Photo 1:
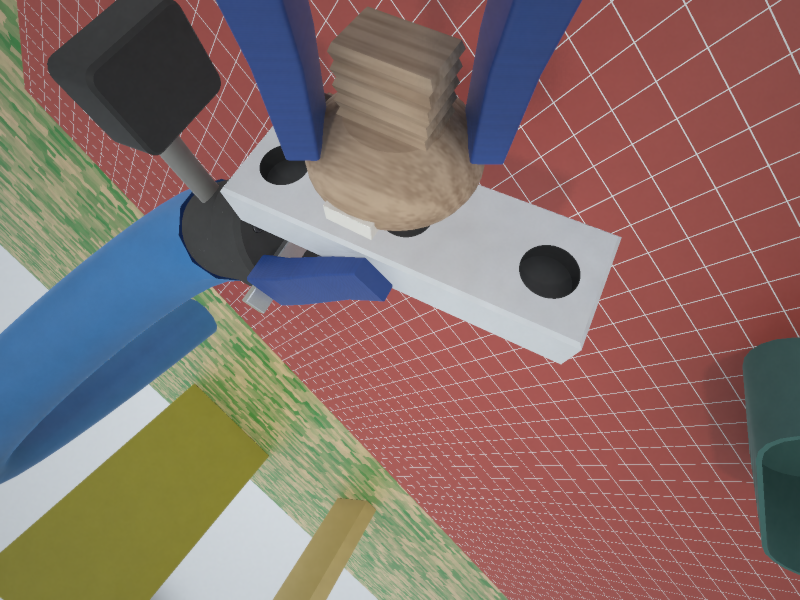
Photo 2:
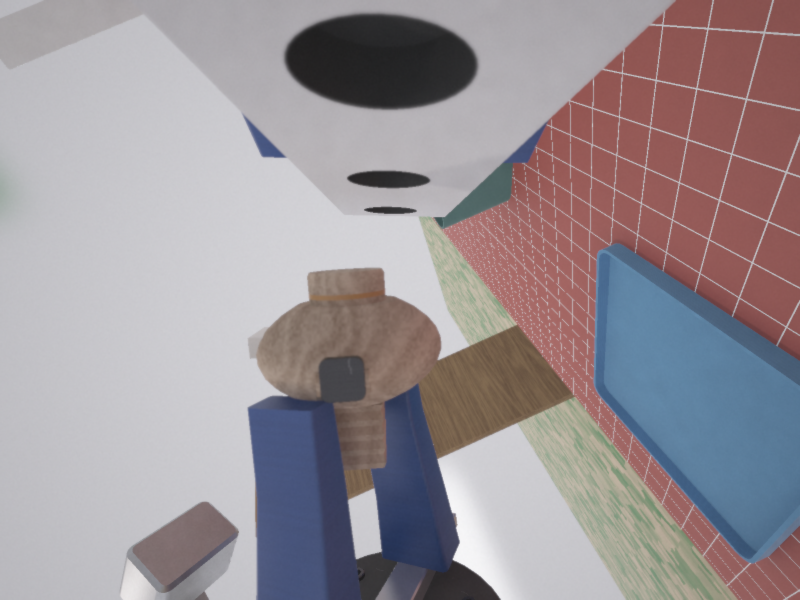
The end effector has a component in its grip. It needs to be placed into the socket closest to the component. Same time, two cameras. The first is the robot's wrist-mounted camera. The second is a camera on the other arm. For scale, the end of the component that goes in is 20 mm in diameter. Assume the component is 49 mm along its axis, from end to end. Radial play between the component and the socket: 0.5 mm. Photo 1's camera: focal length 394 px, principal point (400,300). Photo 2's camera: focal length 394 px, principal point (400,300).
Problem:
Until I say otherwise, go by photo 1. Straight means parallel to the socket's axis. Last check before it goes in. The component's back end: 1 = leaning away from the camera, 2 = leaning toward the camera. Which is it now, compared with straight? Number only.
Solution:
1
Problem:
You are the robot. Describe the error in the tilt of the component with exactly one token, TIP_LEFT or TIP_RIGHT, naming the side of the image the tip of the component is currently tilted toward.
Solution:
TIP_LEFT
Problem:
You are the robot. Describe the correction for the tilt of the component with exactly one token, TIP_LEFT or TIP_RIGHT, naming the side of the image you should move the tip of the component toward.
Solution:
TIP_RIGHT
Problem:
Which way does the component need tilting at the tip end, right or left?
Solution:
Right
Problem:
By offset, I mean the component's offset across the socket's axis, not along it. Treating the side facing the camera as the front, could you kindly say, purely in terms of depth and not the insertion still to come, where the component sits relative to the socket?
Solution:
In front of it
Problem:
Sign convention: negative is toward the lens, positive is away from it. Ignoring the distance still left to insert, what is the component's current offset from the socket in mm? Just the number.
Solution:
-10.5
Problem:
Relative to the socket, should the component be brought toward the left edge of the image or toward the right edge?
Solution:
It should be brought toward the right edge.
